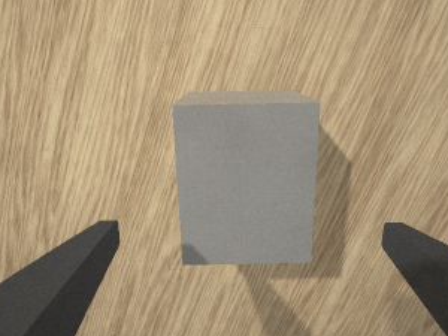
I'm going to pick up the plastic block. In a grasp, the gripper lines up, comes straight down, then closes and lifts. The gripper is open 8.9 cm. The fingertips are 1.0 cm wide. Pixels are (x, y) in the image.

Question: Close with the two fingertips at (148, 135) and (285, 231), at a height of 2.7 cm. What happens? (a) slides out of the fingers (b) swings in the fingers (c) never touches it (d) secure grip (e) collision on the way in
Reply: e
